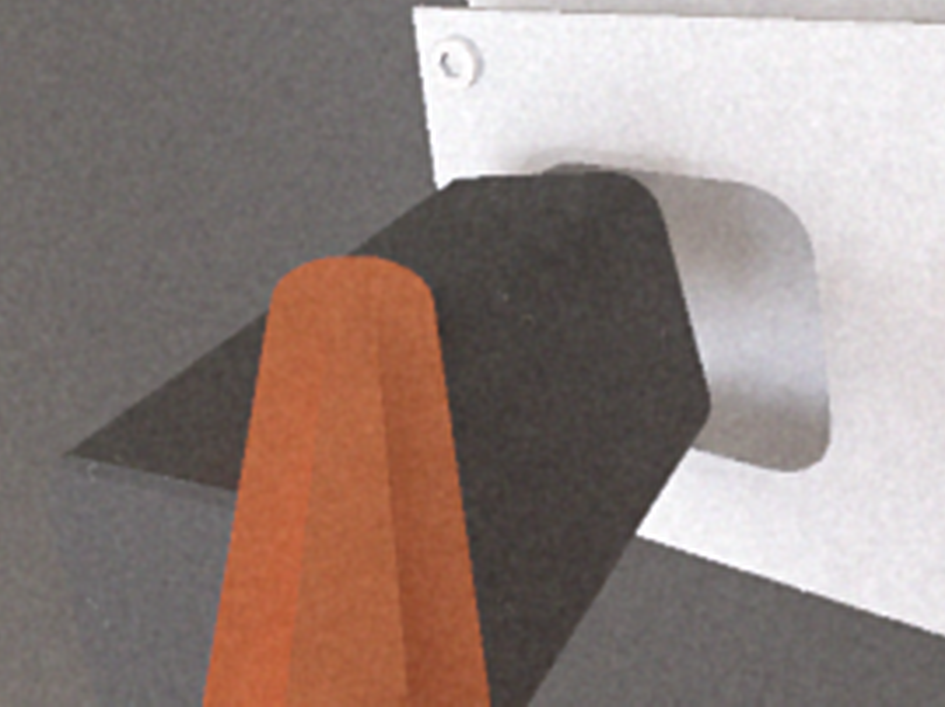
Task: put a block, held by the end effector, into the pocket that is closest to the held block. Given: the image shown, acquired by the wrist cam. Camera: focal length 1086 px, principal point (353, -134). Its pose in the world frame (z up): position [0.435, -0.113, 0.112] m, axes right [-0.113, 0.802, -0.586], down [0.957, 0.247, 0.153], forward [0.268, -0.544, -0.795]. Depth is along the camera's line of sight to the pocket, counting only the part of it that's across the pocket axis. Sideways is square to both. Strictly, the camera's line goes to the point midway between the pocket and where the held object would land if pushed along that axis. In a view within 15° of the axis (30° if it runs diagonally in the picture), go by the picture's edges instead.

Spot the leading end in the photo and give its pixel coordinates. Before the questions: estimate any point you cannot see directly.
(568, 295)

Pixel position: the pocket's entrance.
(666, 315)

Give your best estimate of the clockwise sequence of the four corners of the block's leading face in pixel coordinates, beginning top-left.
(440, 180), (649, 174), (715, 426), (497, 400)

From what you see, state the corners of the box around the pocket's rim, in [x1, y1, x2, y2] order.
[519, 158, 836, 494]

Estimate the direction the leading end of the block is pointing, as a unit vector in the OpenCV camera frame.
[0.60, -0.15, 0.79]

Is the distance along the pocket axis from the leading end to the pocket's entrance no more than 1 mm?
No

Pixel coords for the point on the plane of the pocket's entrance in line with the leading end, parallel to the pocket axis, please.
(600, 260)

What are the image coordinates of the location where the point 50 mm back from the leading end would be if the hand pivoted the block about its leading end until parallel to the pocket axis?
(216, 678)

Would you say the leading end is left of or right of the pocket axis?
Left

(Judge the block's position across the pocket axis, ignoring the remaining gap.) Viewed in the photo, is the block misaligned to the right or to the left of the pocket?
Left

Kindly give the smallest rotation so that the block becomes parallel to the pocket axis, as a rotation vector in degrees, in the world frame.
[-1, 0, 0]

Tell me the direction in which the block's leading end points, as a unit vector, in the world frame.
[0.00, 0.02, -1.00]

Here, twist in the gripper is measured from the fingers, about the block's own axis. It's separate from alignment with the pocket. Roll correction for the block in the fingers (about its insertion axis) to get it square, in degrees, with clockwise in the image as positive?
19°

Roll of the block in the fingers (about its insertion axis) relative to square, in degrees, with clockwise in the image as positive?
-19°

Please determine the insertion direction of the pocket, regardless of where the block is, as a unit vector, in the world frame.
[0.00, 0.00, -1.00]

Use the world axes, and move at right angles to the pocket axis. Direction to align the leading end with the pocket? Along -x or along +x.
+x

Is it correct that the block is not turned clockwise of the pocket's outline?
Yes

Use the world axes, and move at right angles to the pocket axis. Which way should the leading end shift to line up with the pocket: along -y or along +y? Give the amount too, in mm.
+y, 8 mm
